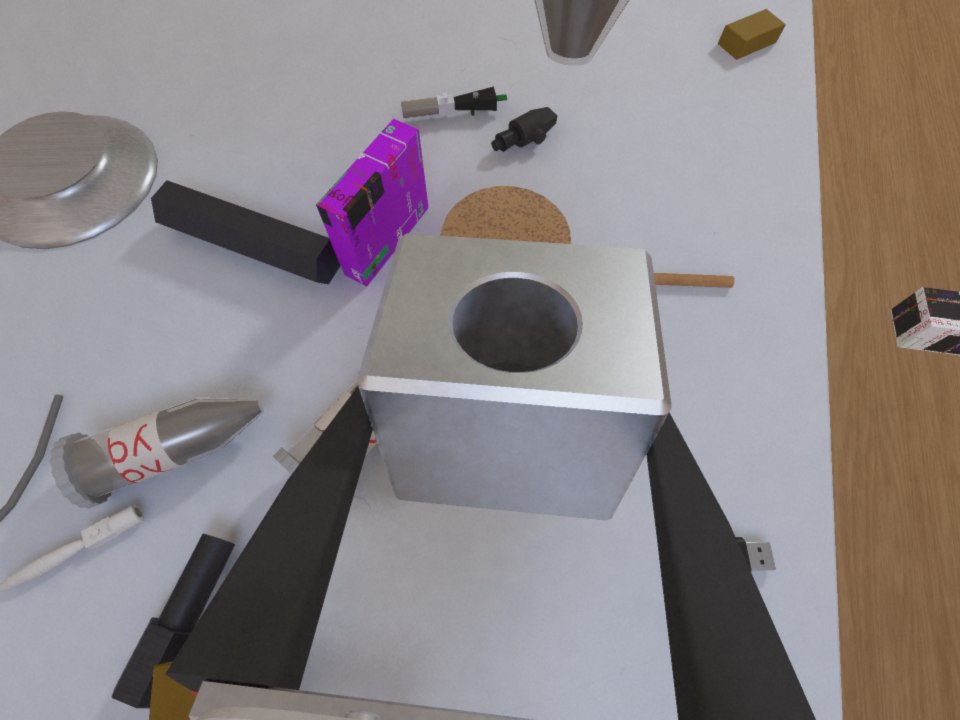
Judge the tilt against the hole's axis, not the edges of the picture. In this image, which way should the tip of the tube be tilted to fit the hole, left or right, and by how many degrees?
Right, 3.3 degrees
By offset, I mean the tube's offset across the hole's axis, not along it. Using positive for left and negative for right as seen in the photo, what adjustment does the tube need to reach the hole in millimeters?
+5.2 mm
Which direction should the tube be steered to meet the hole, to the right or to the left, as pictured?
It should be steered to the left.
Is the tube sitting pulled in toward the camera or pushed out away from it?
Pushed out away from the camera, 1.7 mm.
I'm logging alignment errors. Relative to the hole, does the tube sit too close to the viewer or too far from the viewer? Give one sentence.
It sits too far from the viewer.
